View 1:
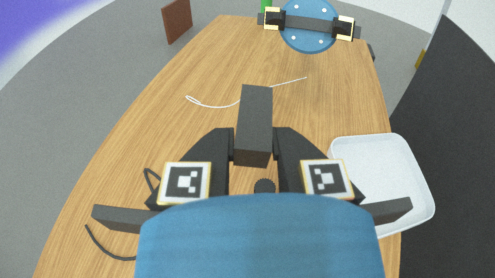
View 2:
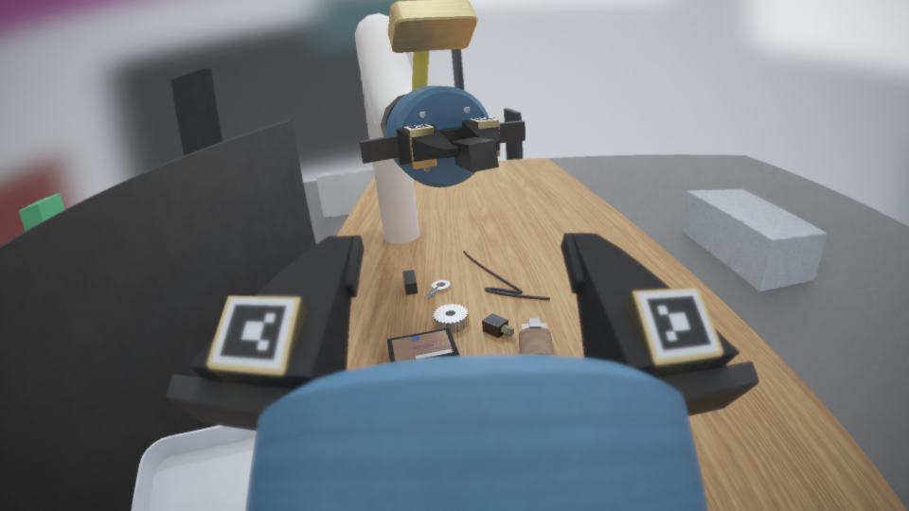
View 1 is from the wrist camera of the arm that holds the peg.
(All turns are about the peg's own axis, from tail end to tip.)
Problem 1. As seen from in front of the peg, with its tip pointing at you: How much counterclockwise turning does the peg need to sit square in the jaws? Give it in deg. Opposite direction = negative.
-4
